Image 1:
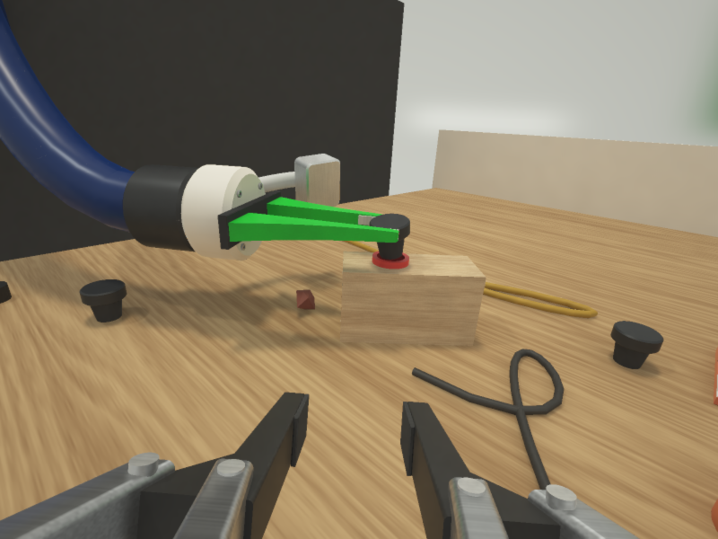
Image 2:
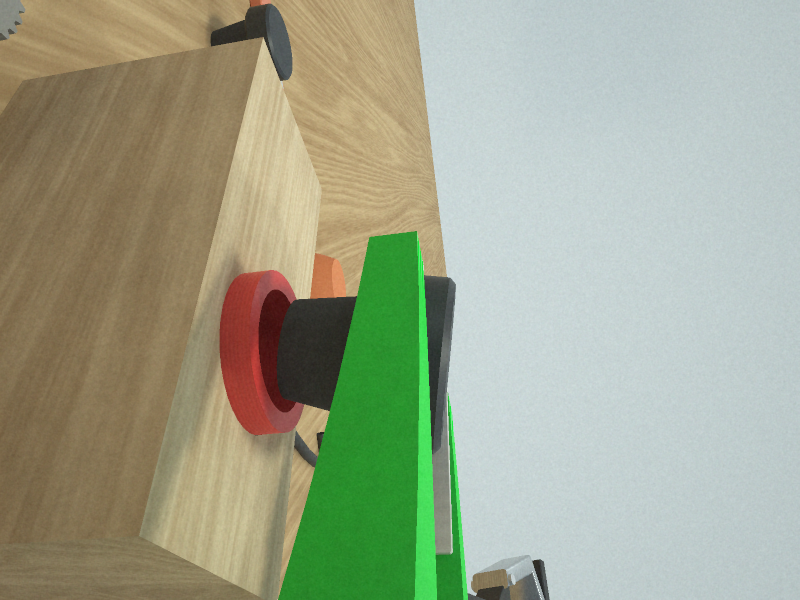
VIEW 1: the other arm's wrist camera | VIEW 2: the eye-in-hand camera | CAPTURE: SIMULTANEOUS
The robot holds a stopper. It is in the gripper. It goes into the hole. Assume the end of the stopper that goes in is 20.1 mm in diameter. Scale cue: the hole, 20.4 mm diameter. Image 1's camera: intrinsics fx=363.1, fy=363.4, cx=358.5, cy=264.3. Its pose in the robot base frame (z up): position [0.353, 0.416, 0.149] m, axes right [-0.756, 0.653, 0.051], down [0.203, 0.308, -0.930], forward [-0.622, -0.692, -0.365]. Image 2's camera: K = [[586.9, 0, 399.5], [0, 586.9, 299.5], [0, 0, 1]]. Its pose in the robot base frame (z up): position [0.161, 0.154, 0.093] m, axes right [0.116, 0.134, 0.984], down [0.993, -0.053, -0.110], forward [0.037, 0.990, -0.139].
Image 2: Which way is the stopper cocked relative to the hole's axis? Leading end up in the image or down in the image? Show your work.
Leading end at (292, 348)
20 mm back along its center line: (413, 361)
If it were straight, that would be at (412, 336)
The difference has a component of 24.8 px down in the image
At about 6.22 px/mm, that's 24.8 / 6.22 = 4.0 mm
Its tail end leans asin(4.0 / 20) = 12° that way, so its leading end points up in the image
Answer: Up
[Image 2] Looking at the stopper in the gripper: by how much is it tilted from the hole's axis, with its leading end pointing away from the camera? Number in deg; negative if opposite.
-3
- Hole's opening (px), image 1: (390, 256)
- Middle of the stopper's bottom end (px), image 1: (391, 253)
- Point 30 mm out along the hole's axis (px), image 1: (394, 215)
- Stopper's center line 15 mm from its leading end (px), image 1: (390, 235)
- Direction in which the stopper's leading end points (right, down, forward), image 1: [0.09, 0.86, 0.50]
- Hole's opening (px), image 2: (282, 350)
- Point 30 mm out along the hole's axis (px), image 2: (463, 331)
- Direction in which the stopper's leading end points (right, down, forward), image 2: [-0.99, -0.09, 0.10]
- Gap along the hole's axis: 1.8 mm
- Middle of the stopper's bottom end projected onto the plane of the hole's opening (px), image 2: (282, 349)
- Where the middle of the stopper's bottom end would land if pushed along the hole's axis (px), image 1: (390, 256)
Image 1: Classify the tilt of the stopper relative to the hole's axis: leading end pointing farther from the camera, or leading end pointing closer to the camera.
Farther
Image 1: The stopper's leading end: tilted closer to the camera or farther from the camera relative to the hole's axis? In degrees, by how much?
10° farther
